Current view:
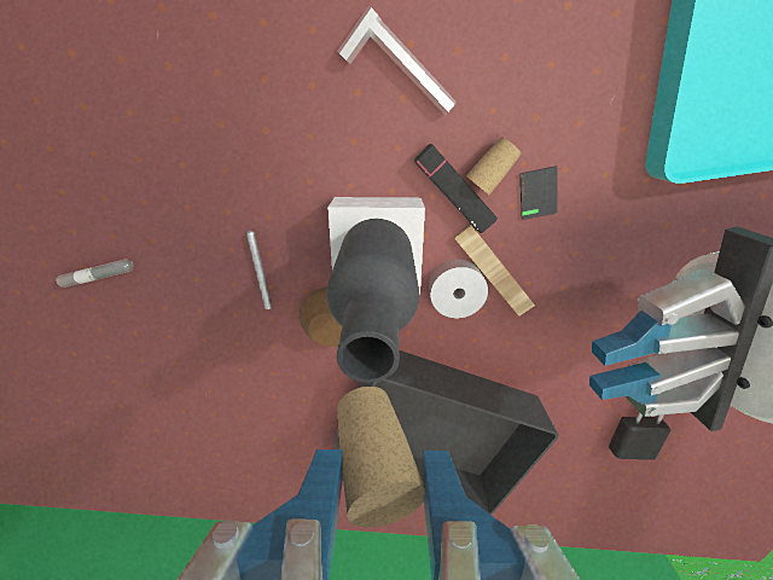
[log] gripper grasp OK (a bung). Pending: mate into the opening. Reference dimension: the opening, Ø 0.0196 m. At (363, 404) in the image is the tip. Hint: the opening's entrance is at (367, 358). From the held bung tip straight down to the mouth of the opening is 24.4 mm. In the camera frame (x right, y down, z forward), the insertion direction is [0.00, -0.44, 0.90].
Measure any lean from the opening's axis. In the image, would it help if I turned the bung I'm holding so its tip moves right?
Yes
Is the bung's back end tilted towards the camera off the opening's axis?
No
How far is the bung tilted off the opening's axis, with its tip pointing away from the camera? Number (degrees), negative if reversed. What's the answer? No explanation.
-6
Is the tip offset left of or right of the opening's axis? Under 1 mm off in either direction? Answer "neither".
neither
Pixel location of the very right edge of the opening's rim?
(393, 360)
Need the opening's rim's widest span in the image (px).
52
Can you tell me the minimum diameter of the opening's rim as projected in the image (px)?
42
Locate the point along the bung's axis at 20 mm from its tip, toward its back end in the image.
(377, 464)
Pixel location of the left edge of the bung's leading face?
(337, 408)
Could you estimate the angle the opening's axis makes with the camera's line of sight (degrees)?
37
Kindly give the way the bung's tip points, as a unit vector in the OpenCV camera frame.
[-0.25, -0.54, 0.80]
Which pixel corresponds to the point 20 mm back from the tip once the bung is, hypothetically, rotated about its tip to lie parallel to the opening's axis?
(358, 460)
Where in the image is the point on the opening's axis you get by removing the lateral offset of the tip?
(364, 406)
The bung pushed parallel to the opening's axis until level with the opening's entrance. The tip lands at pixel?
(367, 356)
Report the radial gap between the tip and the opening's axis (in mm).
0.9
